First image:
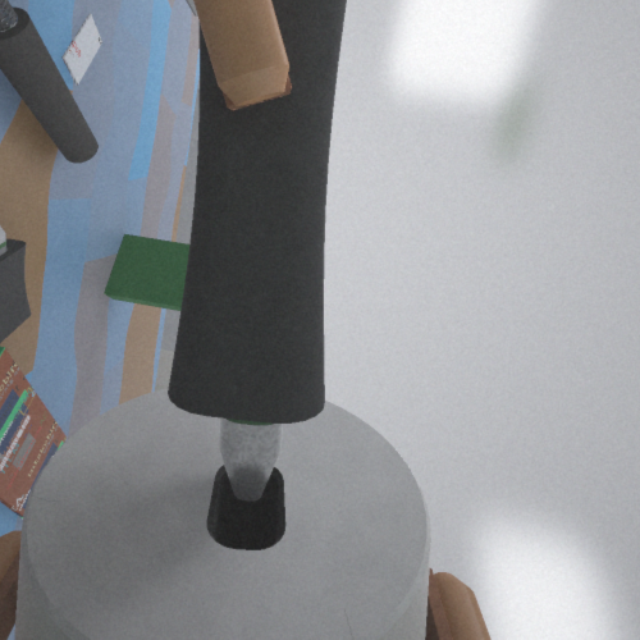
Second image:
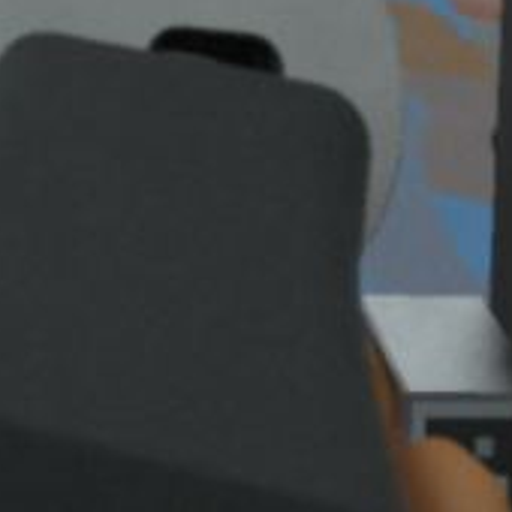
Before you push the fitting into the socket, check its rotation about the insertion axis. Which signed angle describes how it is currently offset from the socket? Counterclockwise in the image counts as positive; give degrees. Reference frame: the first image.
-4.2°
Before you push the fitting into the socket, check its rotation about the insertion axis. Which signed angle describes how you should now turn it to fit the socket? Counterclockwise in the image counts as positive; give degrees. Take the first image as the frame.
+4.2°
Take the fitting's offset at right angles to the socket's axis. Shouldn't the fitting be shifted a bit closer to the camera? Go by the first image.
Yes
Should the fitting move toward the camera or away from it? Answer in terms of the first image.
toward
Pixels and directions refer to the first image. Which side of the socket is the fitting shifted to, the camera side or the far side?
The far side, 2.4 mm.
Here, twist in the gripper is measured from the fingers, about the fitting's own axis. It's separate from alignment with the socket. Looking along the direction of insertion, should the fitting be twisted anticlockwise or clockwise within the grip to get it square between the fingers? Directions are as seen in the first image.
anticlockwise
